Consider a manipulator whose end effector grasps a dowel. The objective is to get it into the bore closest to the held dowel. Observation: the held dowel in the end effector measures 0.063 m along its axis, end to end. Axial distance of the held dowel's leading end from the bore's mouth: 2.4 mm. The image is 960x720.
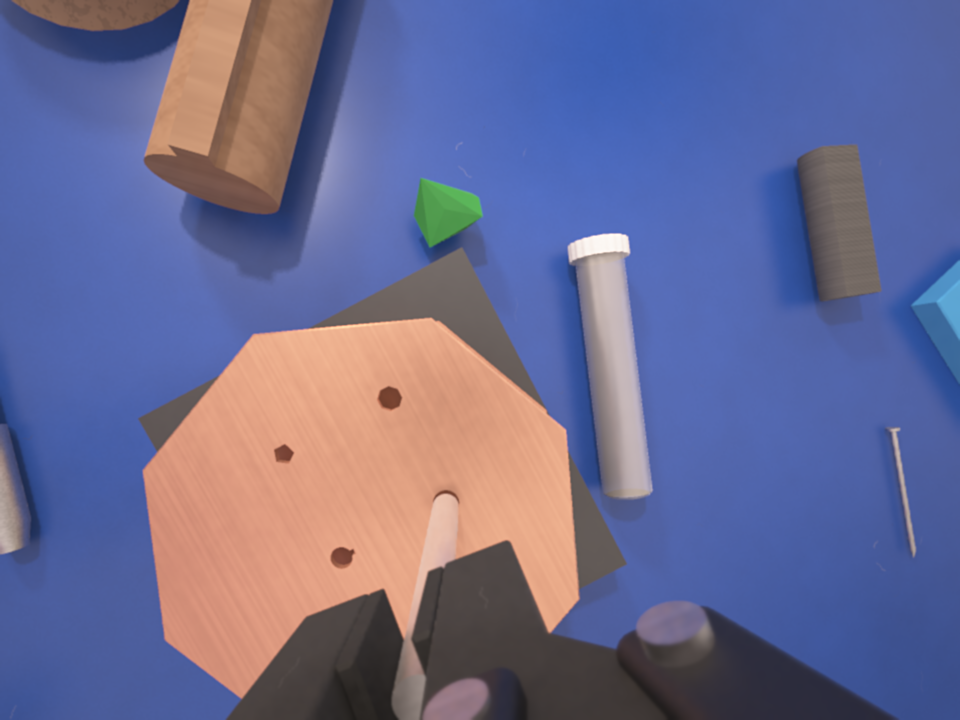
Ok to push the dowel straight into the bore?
Yes. It's lined up and straight, so guide it straight in.
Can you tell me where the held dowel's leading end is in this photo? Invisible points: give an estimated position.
(445, 506)
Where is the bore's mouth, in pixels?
(446, 503)
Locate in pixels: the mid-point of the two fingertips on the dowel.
(428, 636)
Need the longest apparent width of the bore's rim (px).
27 px
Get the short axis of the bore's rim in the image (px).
26 px
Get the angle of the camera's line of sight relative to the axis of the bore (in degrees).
19 degrees
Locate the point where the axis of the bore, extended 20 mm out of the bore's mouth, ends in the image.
(441, 536)
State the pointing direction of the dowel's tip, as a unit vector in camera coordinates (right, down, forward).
[-0.02, -0.05, 1.00]
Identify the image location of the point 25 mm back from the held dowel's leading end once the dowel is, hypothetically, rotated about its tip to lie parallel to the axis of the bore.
(439, 552)
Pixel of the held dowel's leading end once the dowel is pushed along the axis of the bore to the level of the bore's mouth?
(446, 503)
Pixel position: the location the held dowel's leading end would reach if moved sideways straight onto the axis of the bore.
(445, 506)
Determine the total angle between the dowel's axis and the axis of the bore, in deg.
0 degrees
